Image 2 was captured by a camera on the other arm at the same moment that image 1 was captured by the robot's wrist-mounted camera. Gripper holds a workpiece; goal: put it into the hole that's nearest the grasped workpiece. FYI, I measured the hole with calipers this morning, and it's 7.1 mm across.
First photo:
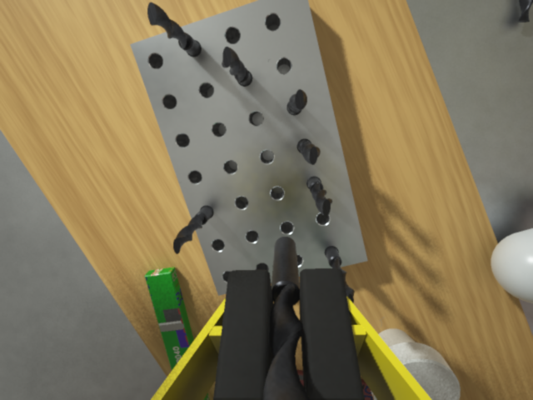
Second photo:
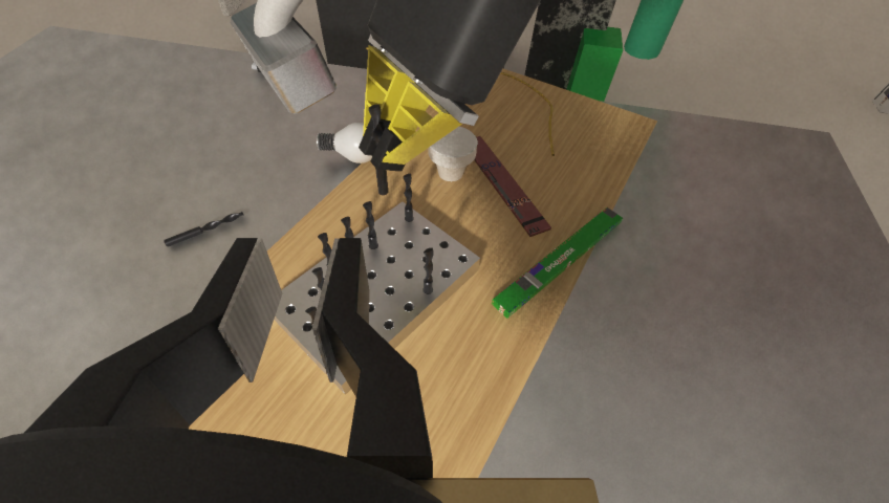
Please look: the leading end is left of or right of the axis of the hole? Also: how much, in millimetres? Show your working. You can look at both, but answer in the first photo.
Leading end at (285, 245), hole at (277, 193)
Gap along the axis ≈ 69.9 mm
Pushed straight in, it lands at (284, 196)
Its miss has a component of 7.3 px right
Scale that way ≈ 1.89 px/mm
Offset = 7.3 / 1.89 = 3.9 mm
Final answer: Right, 3.9 mm
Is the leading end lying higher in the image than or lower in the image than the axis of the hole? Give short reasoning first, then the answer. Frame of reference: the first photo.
Leading end at (285, 245), hole at (277, 193)
Gap along the axis ≈ 69.9 mm
Pushed straight in, it lands at (284, 196)
Its miss has a component of 2.5 px down in the image
Scale that way ≈ 1.84 px/mm
Offset = 2.5 / 1.84 = 1.4 mm
Final answer: Lower
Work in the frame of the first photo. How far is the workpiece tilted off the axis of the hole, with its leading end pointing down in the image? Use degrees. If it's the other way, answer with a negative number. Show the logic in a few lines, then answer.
Leading end at (285, 245)
50 mm back along its center line: (286, 366)
If it were straight, that would be at (286, 366)
The difference has a component of 0.0 px up in the image
At about 5.42 px/mm, that's 0.0 / 5.42 = 0.0 mm
Its rear end leans asin(0.0 / 50) = 0° that way
Final answer: 0
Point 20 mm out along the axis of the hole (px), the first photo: (276, 202)
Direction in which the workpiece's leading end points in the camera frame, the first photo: [0.05, -0.23, 0.97]
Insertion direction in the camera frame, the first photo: [0.05, -0.23, 0.97]
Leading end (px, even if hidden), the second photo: (383, 192)
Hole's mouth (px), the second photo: (390, 259)
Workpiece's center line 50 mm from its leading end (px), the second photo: (376, 129)
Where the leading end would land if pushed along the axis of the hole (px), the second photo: (390, 255)
